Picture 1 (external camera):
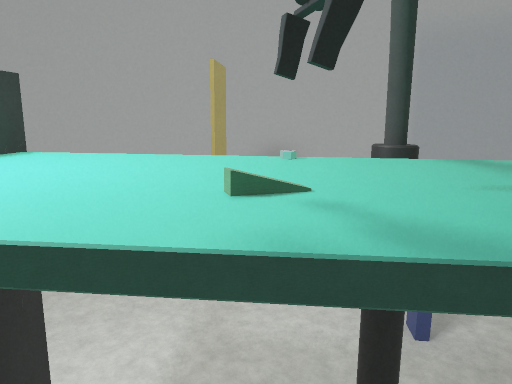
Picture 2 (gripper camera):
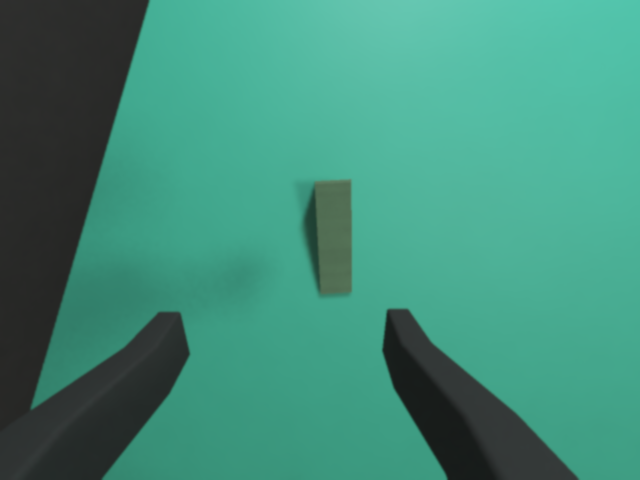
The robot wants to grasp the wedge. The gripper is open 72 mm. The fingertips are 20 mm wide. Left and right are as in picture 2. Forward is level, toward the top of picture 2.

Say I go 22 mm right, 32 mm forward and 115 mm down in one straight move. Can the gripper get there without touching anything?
No
